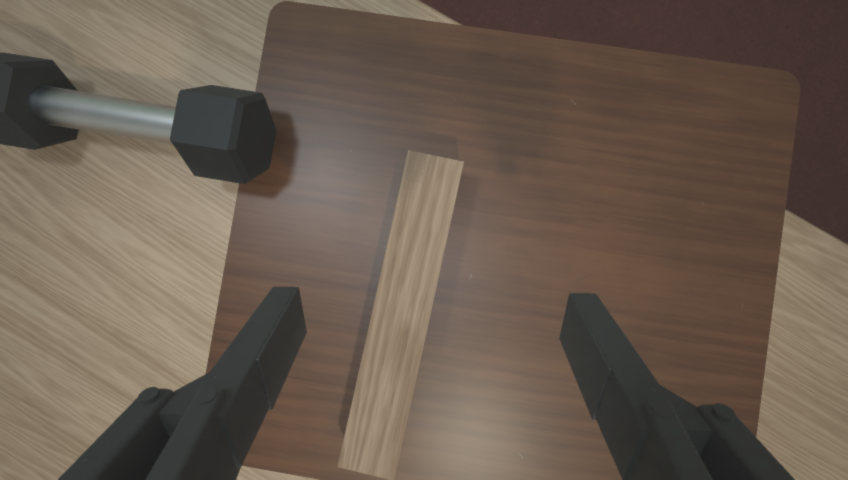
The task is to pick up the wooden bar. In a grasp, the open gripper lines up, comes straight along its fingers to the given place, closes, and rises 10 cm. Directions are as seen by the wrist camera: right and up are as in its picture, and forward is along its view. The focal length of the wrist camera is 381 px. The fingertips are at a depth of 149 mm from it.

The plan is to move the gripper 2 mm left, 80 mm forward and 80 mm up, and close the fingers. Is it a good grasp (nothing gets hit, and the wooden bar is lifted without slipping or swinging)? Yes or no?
No

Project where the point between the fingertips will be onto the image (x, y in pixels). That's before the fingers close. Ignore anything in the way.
(426, 154)

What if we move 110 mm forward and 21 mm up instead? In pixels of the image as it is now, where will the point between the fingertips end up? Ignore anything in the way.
(428, 251)

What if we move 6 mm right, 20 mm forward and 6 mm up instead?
(445, 291)
